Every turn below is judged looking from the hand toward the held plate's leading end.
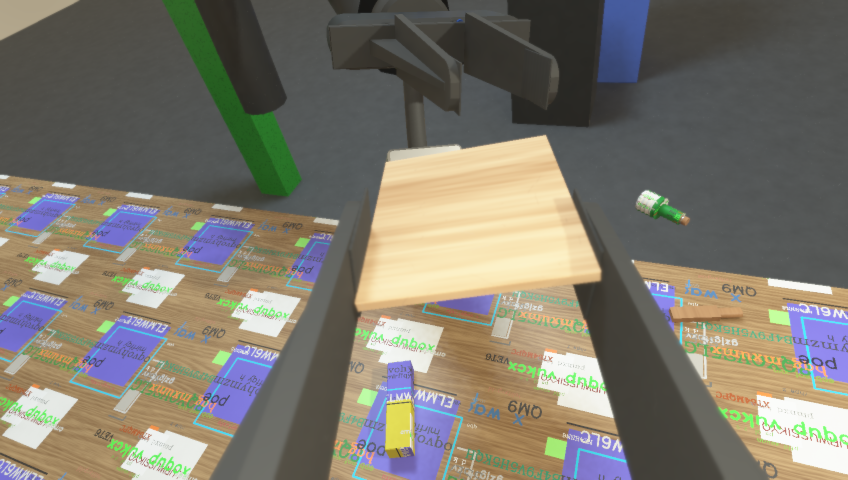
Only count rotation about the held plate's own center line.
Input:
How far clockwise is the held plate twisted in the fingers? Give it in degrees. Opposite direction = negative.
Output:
-11
